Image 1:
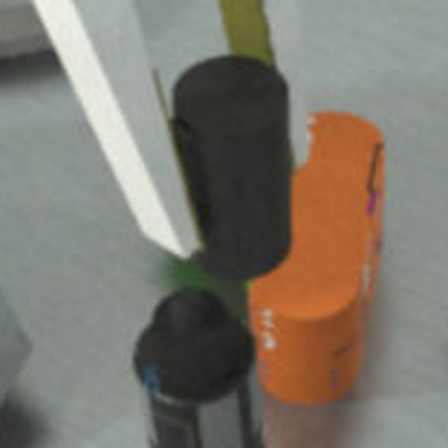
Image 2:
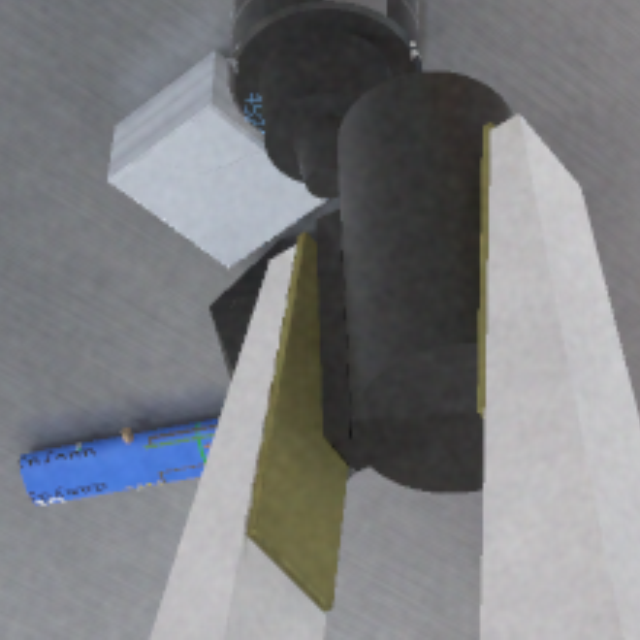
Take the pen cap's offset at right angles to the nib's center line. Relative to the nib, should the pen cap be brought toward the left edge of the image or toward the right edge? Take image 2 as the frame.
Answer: It should be brought toward the left edge.
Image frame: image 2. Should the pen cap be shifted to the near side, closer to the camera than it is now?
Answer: No
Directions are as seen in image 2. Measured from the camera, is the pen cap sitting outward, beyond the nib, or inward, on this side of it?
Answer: Inward
